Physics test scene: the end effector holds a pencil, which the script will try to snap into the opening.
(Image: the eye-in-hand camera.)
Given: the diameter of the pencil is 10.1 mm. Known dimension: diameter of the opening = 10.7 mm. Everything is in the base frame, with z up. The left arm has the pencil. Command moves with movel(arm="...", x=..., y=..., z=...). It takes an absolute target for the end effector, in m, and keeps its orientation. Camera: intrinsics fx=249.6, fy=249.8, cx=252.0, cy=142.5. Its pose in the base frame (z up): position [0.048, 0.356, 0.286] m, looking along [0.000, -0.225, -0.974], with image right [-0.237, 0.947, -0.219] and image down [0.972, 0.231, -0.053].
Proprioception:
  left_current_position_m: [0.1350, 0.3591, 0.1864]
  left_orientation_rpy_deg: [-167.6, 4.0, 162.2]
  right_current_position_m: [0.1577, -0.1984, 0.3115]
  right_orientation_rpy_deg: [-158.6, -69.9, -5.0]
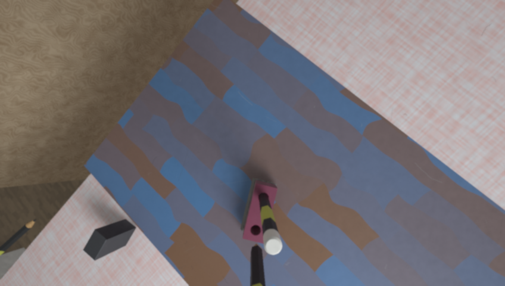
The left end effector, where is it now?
[0.1350, 0.3591, 0.1864]

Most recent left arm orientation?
[-167.6, 4.0, 162.2]

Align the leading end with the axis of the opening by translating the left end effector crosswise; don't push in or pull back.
movel(arm="left", x=0.1349, y=0.3591, z=0.1864)
